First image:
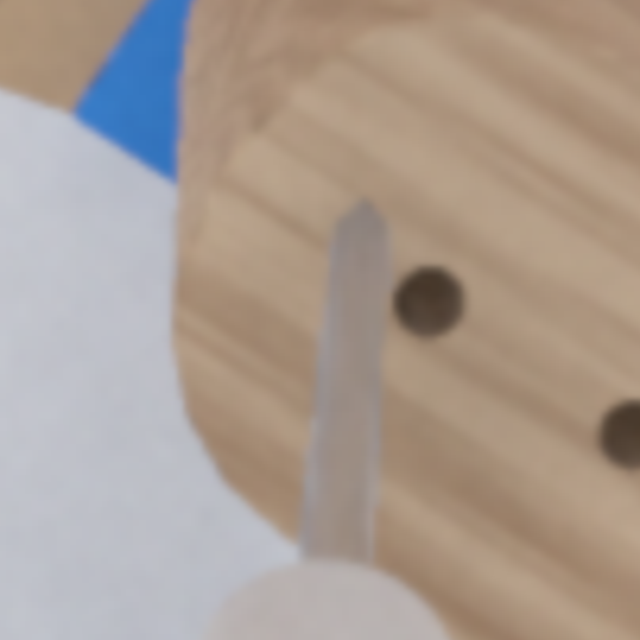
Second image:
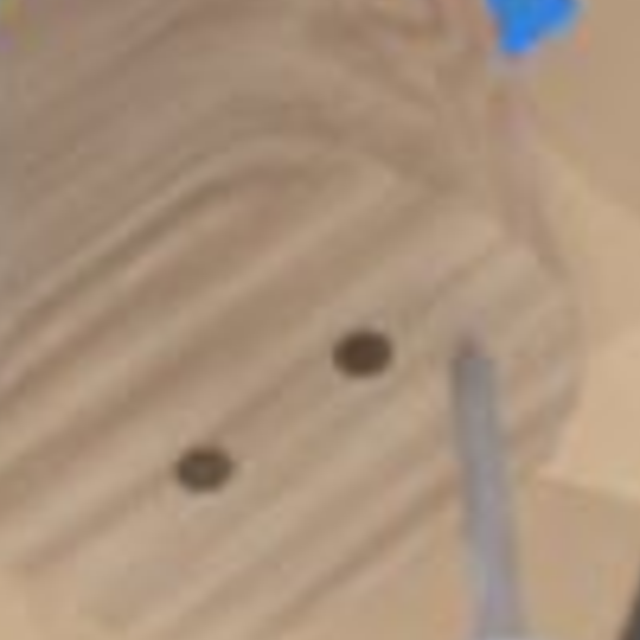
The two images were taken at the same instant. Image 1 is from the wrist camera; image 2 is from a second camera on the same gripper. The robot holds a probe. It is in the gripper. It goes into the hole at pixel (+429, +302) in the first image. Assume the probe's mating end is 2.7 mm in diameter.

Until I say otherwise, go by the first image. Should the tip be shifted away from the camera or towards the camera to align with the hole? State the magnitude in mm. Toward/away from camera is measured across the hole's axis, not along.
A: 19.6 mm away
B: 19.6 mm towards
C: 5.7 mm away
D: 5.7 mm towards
C
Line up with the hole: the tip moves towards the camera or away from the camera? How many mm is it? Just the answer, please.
away, 5.7 mm
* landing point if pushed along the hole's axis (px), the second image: (465, 326)
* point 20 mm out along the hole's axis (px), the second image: (400, 558)
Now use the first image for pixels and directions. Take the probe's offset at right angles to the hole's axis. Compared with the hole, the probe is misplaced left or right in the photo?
Left
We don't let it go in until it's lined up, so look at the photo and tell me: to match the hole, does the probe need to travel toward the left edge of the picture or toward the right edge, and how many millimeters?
Toward the right edge, 2.0 mm
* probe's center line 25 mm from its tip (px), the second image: (491, 553)
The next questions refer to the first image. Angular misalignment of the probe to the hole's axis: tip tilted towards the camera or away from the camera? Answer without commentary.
towards
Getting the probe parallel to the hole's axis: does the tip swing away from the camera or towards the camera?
away
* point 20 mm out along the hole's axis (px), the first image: (466, 466)
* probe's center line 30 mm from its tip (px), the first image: (337, 529)
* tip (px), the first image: (364, 201)
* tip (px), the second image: (467, 336)
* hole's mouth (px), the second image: (363, 354)
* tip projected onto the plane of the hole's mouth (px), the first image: (363, 194)
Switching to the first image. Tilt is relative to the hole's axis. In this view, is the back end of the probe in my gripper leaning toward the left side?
Yes
